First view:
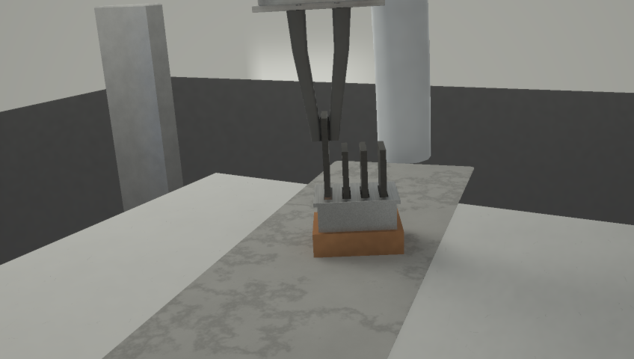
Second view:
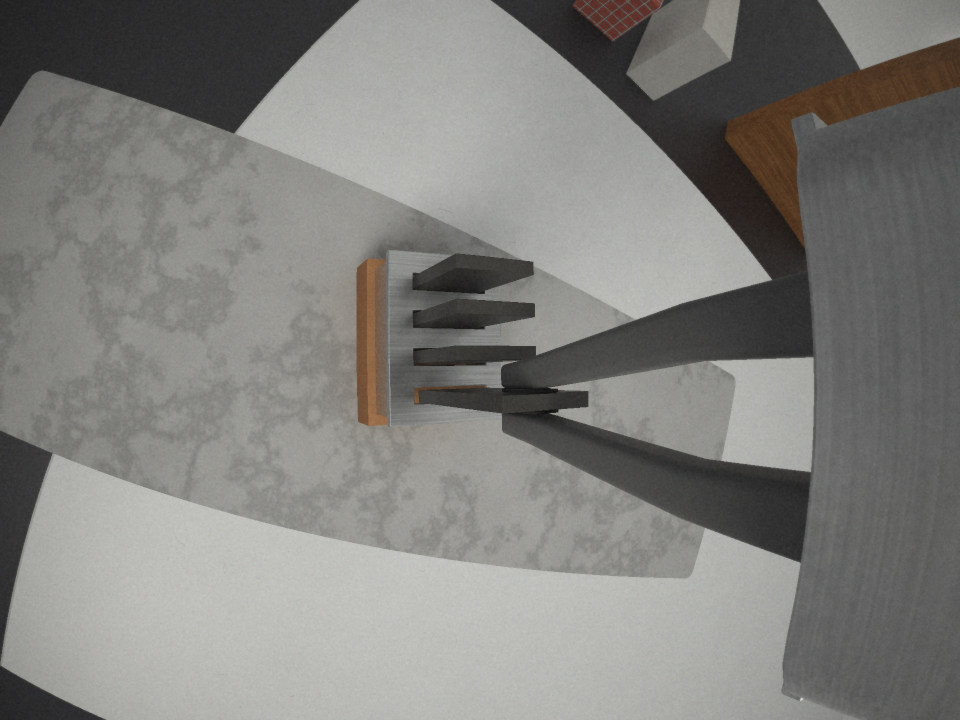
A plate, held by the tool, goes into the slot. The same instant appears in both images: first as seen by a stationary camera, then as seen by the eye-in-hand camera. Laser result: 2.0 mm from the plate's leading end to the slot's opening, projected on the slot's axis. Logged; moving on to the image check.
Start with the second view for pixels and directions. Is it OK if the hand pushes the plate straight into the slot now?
Yes. It's lined up and straight, so guide it straight in.

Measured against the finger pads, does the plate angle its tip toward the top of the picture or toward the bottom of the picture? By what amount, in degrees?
0°
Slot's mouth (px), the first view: [328, 193]
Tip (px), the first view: [327, 191]
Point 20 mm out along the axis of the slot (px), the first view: [327, 174]
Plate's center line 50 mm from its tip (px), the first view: [325, 142]
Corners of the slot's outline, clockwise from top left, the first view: [324, 187], [332, 187], [332, 199], [324, 199]
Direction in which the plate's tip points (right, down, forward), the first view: [0.05, 0.96, 0.29]
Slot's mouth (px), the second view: [451, 394]
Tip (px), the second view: [453, 394]
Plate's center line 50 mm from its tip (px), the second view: [507, 398]
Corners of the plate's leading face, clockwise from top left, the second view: [418, 390], [486, 387], [487, 399], [418, 402]
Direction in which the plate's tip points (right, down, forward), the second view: [-0.46, 0.03, 0.89]
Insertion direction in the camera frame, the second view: [-0.46, 0.03, 0.89]
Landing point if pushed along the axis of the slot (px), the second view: [452, 394]
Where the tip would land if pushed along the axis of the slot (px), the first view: [327, 193]
